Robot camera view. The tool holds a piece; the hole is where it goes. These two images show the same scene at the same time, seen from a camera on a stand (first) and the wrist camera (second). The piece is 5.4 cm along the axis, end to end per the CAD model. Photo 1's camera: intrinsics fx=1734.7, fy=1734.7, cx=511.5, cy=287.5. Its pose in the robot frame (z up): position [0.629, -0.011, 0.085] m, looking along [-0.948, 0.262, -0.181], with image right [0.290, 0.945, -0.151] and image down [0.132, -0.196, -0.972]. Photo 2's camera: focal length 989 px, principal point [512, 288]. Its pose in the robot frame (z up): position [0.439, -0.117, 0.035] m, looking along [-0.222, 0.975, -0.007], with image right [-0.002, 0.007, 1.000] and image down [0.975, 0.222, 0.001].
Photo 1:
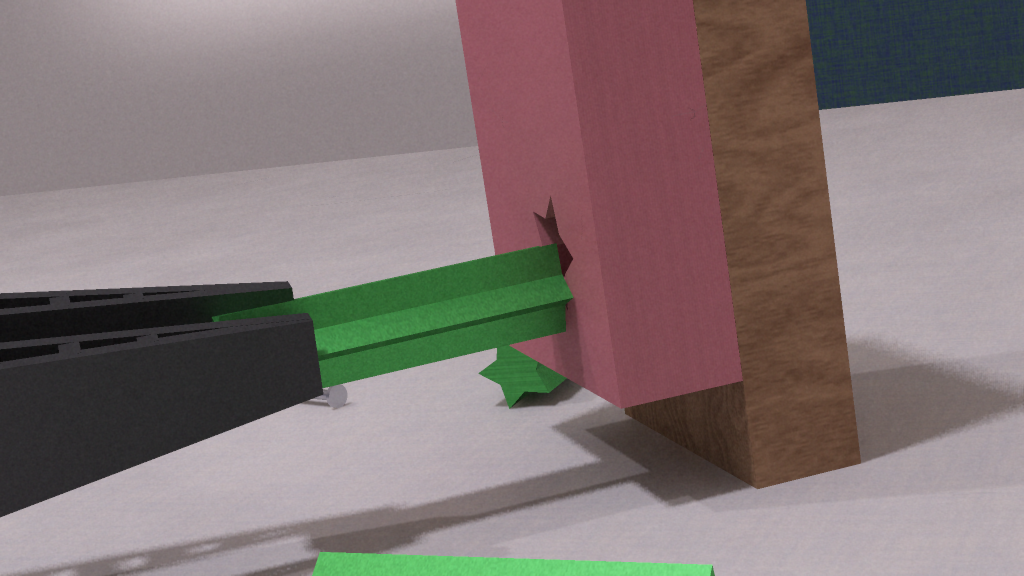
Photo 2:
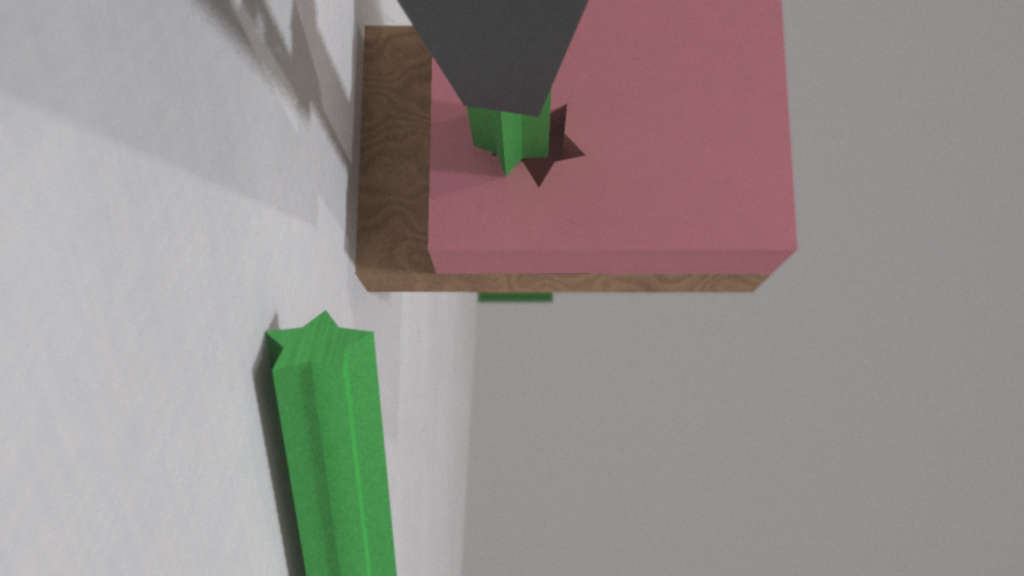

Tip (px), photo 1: [555, 283]

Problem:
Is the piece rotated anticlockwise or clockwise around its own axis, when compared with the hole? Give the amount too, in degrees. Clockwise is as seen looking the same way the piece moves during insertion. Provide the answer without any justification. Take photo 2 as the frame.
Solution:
9° clockwise
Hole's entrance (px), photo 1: [553, 251]

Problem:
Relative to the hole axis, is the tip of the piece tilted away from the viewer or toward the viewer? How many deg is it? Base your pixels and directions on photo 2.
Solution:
1° away
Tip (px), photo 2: [512, 139]
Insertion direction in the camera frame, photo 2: [0.01, 0.22, 0.98]
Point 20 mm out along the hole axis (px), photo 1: [433, 275]
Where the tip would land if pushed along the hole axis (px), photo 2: [512, 140]
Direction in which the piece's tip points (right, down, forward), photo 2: [0.02, 0.20, 0.98]

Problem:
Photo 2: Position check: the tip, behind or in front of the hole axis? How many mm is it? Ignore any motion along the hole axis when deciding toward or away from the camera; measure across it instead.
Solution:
0.1 mm behind
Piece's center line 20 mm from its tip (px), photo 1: [437, 309]

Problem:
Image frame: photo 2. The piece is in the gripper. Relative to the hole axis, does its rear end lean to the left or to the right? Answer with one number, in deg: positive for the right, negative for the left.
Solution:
-1
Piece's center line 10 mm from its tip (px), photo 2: [511, 121]
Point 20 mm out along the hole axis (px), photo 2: [540, 100]
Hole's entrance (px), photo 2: [538, 141]
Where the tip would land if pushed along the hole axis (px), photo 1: [557, 283]
